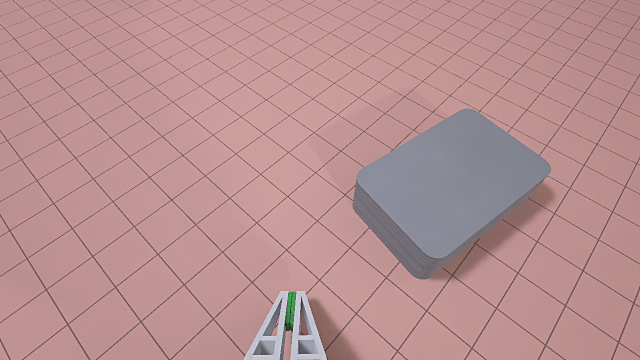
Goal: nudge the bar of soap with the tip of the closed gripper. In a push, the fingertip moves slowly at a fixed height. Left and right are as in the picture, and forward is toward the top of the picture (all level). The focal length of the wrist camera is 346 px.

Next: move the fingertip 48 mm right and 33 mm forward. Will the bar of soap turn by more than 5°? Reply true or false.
false
